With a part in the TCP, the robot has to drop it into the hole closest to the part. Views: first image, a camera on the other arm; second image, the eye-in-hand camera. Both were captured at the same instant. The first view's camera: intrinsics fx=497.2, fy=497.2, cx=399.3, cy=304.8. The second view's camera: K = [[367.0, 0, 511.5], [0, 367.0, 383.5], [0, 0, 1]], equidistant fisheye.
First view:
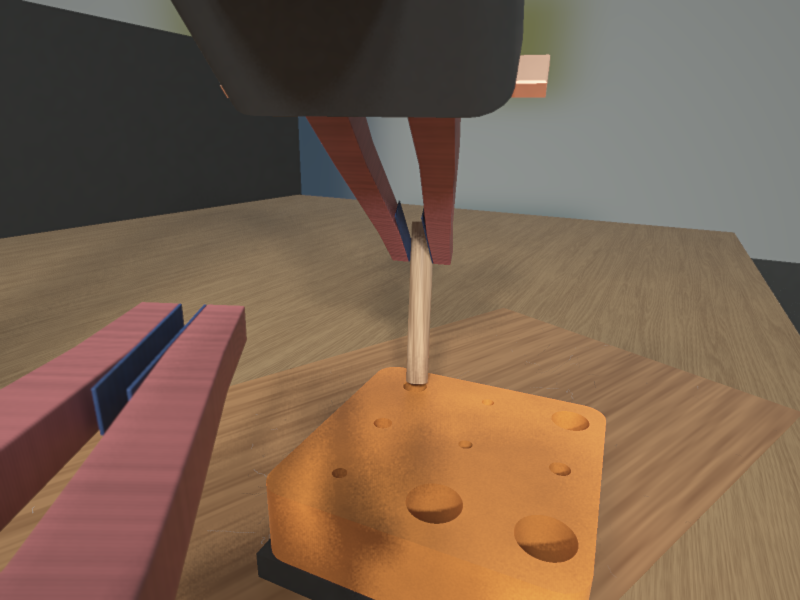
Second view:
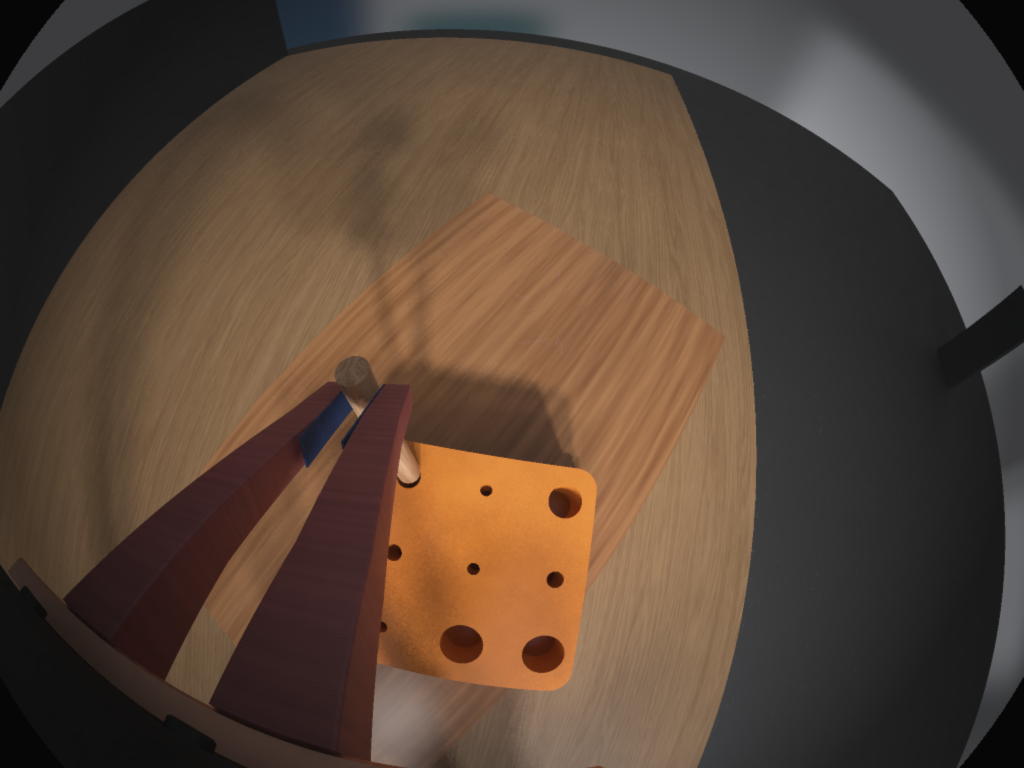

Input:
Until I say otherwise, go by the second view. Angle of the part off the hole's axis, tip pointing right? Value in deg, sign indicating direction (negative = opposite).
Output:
2
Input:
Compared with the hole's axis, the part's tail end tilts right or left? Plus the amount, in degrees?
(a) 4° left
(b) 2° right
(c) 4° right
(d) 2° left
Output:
d
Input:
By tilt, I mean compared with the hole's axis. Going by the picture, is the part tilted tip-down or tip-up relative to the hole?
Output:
tip-down
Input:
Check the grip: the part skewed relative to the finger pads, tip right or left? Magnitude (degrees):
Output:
2° right
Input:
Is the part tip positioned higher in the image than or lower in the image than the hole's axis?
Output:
Higher
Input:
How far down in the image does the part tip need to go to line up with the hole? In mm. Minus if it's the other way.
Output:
1
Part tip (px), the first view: [416, 380]
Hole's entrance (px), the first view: [414, 386]
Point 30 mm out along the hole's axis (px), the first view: [416, 333]
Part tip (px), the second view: [408, 472]
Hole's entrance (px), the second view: [408, 475]
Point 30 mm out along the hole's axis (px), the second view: [393, 464]
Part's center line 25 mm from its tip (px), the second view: [396, 451]
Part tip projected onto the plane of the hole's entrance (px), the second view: [409, 473]
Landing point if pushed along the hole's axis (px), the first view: [416, 385]
